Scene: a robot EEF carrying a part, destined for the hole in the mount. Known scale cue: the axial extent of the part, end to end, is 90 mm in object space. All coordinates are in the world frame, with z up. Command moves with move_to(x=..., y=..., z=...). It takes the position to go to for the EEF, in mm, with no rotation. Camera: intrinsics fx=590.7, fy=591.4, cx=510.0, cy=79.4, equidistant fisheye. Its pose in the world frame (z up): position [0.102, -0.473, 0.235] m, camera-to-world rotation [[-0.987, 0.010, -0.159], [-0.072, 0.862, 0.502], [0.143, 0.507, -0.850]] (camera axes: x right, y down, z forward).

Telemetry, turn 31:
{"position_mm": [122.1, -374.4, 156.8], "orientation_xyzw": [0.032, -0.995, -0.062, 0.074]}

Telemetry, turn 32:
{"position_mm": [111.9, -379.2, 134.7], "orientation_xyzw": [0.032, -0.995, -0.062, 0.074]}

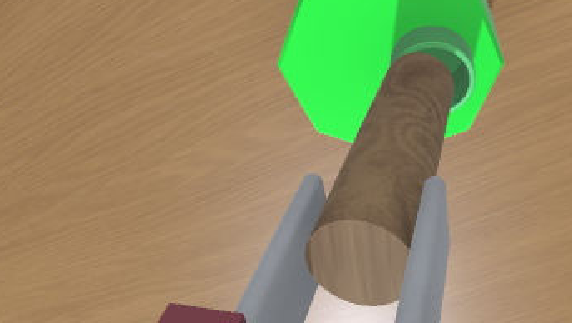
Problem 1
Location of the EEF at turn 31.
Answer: [122.1, -374.4, 156.8]

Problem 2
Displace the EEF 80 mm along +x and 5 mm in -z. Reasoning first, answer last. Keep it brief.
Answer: Now at [111.9, -379.2, 134.7]
Move by [80.0, 0.0, -5.0]
x: 111.9 + 80.0 = 191.9
y: -379.2 + 0.0 = -379.2
z: 134.7 - 5.0 = 129.7
=> move_to(x=191.9, y=-379.2, z=129.7)

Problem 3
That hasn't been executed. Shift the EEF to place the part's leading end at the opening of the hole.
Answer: move_to(x=107.3, y=-377.8, z=129.6)
